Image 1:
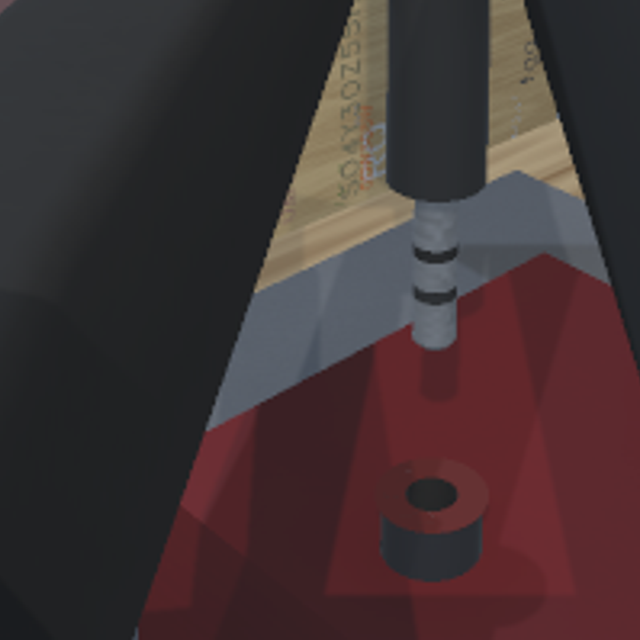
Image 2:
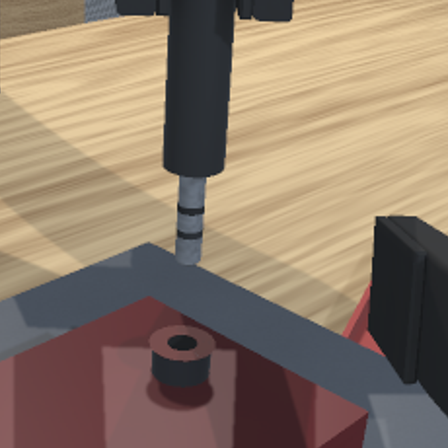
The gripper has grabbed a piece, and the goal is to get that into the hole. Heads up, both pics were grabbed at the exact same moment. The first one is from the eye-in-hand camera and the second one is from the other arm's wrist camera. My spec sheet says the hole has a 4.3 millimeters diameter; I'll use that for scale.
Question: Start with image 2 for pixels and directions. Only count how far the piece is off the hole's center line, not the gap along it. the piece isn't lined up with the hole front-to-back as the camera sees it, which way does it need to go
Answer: back, away from the camera
